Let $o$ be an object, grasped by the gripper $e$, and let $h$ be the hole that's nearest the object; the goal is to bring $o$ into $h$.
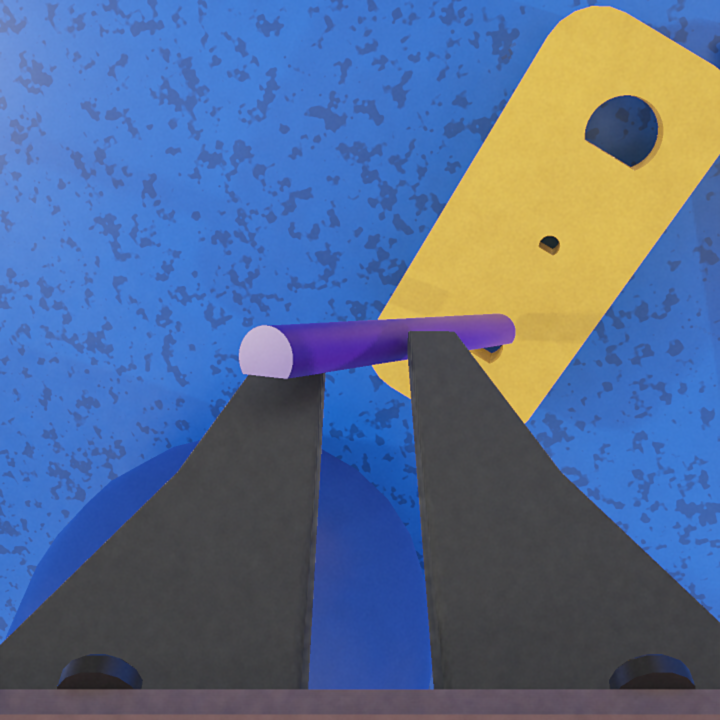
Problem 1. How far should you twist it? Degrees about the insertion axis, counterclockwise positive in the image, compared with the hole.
-32
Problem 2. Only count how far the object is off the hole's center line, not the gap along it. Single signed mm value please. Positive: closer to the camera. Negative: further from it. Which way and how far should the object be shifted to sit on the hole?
-5.2
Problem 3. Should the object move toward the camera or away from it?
away
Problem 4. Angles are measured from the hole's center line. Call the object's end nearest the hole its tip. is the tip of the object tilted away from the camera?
yes
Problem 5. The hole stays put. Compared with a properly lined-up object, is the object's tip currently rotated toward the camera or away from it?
The tip is rotated 10° away from the camera.
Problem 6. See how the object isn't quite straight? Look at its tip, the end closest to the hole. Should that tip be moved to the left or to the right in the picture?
Left
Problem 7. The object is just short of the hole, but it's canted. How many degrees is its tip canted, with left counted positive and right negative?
-18°
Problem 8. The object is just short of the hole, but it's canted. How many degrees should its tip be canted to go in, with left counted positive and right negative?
+18°
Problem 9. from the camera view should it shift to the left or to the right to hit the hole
to the left
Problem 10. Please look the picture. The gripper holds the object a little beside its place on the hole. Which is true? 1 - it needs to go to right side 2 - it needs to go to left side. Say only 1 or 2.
2
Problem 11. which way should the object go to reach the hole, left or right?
left
